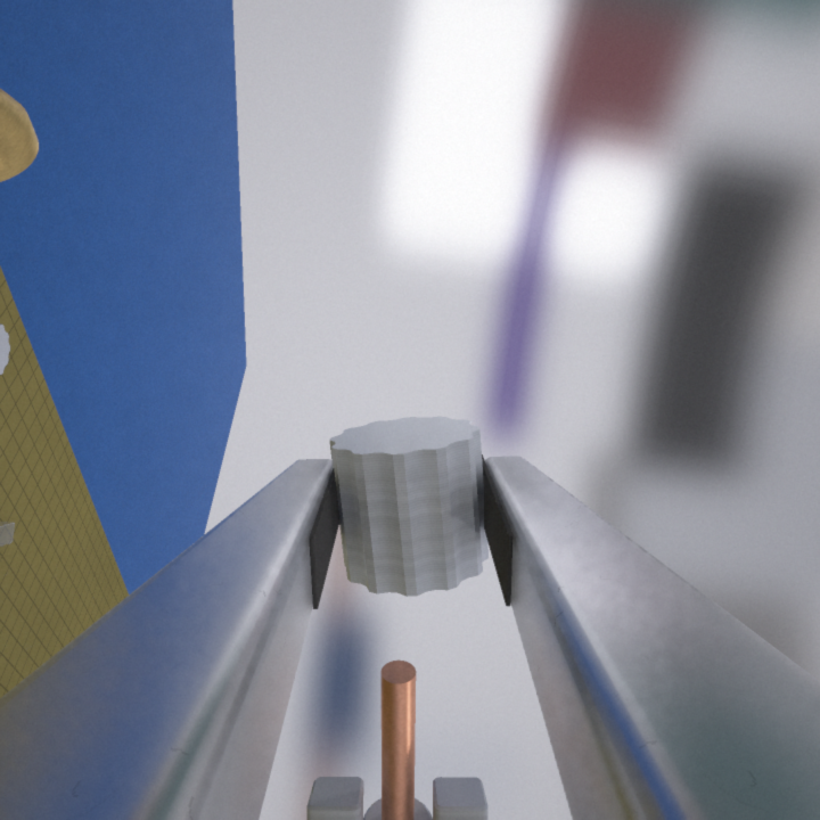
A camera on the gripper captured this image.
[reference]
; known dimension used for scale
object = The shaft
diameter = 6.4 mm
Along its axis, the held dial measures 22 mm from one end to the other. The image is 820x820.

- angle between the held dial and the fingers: 93 degrees
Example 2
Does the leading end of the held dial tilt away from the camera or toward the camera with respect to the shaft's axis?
toward
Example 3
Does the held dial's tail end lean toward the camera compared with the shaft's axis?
no
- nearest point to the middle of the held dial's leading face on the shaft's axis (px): (399, 555)
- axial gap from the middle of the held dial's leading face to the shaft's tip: 23 mm
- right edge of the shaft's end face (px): (416, 671)
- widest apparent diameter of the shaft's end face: 35 px
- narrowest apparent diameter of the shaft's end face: 24 px
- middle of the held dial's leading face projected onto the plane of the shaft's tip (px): (414, 677)
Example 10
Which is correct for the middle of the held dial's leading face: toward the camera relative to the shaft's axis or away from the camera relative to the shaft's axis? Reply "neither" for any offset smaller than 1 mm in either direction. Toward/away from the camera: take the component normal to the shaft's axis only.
toward
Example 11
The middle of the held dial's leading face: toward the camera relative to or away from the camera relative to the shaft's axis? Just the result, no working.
toward
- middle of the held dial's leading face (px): (416, 560)
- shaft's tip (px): (398, 671)
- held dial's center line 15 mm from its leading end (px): (408, 475)
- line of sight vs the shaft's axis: 52 degrees
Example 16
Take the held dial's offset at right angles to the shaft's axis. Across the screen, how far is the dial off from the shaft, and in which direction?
3 mm to the right
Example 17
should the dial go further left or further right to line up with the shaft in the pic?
further left
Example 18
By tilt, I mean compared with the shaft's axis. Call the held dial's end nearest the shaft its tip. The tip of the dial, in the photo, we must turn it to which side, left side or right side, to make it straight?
left
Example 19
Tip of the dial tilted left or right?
Right
